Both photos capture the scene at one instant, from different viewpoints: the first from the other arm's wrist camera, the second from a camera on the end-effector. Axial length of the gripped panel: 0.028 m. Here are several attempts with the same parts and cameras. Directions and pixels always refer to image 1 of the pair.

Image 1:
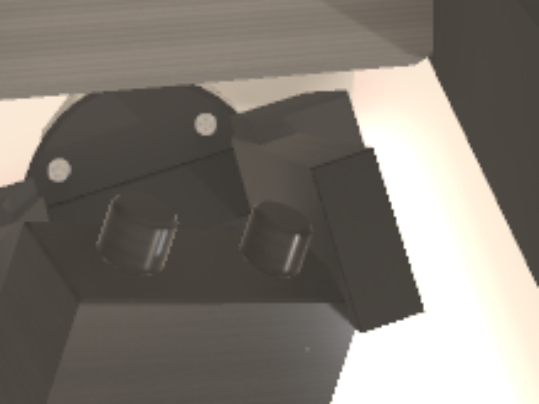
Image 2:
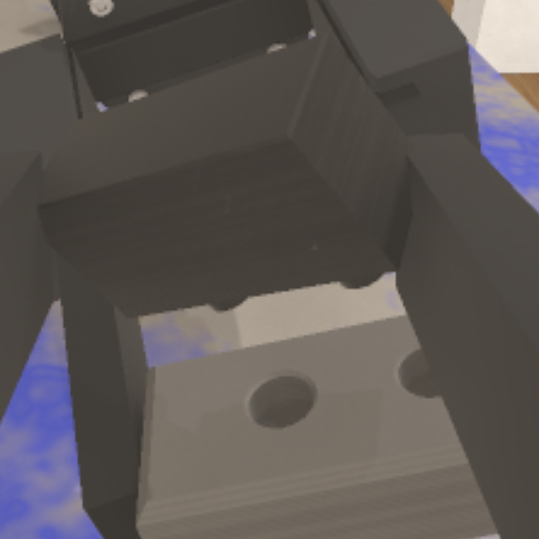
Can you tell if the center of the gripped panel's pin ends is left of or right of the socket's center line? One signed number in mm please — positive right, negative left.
-3.2

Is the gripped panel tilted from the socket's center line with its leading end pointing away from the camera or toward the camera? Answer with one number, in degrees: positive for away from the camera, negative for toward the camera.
1

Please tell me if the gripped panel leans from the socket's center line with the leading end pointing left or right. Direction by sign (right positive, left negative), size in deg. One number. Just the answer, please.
21

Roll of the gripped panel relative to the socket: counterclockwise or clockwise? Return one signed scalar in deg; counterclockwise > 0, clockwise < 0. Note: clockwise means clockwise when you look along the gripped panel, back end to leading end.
-23

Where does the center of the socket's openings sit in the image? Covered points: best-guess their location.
(240, 52)

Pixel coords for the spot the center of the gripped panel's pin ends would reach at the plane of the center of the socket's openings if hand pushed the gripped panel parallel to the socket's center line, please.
(213, 57)

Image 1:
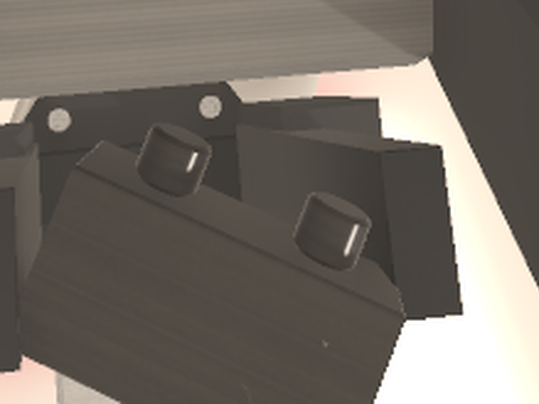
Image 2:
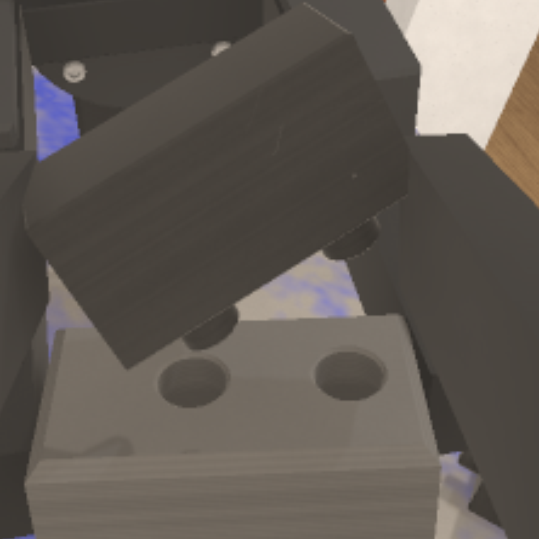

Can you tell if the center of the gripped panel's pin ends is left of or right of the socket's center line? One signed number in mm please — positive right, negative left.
2.0

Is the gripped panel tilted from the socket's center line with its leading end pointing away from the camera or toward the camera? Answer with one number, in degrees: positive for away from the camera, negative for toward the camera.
8

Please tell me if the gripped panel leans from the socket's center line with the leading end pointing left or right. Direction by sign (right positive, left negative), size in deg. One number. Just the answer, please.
24

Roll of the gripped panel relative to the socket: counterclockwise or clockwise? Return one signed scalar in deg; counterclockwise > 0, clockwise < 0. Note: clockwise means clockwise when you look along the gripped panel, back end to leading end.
16

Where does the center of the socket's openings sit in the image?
(240, 52)

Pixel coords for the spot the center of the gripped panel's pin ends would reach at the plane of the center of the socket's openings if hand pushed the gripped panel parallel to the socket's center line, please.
(257, 52)

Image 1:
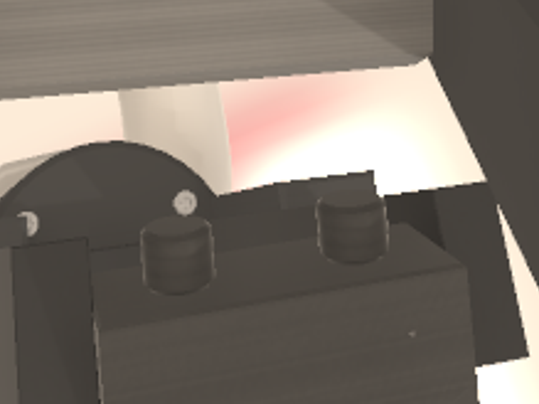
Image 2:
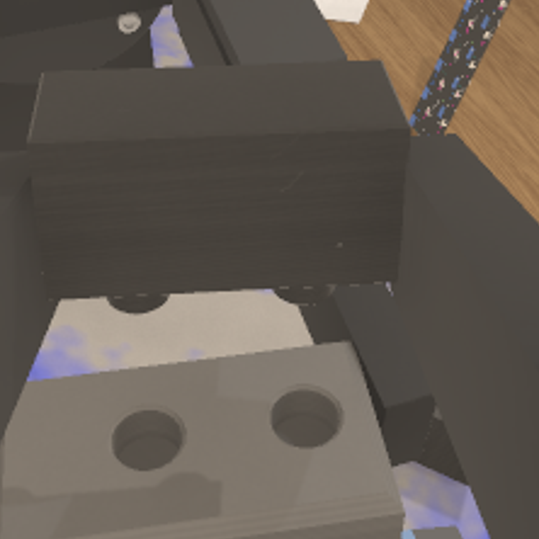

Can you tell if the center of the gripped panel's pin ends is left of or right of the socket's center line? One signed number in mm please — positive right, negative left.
2.1

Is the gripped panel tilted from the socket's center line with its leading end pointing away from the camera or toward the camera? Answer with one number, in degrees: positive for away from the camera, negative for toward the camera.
7

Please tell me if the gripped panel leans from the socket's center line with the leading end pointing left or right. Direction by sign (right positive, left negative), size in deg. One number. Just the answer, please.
-3

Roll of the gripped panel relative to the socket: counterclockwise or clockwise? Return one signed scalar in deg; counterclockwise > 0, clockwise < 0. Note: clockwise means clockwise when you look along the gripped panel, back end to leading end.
-4

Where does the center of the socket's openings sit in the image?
(240, 52)

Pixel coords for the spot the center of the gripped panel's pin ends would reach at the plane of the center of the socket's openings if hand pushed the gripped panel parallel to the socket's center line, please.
(259, 71)
